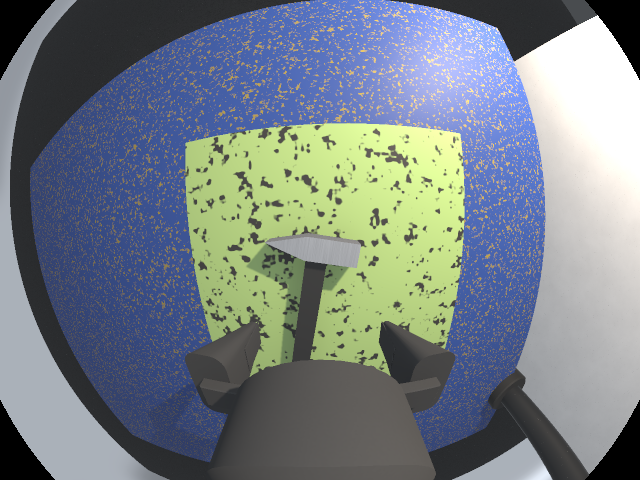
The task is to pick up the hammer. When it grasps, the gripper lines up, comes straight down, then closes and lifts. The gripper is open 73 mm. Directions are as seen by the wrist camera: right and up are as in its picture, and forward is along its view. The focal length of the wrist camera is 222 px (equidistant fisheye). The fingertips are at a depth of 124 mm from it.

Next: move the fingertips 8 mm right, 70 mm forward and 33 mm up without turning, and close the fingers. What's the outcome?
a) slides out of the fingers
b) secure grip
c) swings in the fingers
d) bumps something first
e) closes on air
a

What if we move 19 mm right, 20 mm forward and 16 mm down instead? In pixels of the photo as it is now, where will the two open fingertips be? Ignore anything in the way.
(294, 343) and (395, 339)

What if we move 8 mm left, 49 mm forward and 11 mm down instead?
(266, 321) and (354, 321)

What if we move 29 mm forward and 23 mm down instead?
(271, 344) and (368, 344)

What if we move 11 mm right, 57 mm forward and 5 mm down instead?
(289, 312) and (375, 311)
